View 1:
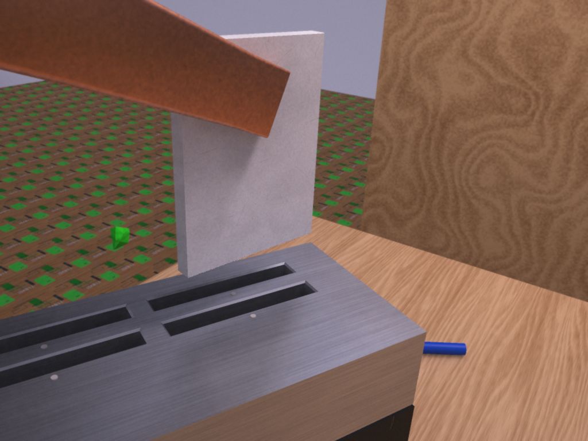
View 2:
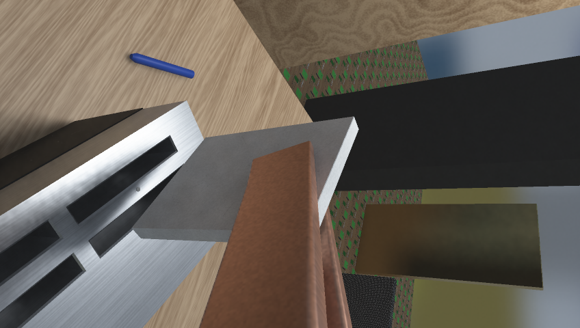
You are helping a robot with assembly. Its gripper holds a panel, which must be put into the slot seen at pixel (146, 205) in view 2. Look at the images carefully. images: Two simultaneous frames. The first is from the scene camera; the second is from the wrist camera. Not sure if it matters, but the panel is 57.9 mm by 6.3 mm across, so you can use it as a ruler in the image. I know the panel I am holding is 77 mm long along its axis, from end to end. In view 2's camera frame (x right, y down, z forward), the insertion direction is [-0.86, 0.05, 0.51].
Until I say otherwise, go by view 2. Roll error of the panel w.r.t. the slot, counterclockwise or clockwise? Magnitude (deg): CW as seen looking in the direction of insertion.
10 degrees counterclockwise
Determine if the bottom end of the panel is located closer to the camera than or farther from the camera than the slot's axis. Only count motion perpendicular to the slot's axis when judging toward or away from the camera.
Farther
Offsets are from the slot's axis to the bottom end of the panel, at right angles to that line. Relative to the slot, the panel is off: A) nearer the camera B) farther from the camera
B
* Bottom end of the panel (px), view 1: [249, 250]
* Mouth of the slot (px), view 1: [243, 305]
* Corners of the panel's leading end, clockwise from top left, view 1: [178, 270], [300, 227], [311, 233], [188, 278]
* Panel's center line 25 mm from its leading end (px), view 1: [250, 188]
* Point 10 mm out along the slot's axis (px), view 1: [244, 283]
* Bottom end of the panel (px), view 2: [176, 182]
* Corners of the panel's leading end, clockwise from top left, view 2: [205, 137], [211, 147], [140, 238], [131, 228]
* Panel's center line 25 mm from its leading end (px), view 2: [219, 180]
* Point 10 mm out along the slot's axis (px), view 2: [161, 205]
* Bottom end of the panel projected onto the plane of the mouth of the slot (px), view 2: [148, 184]
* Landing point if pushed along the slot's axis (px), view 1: [249, 291]
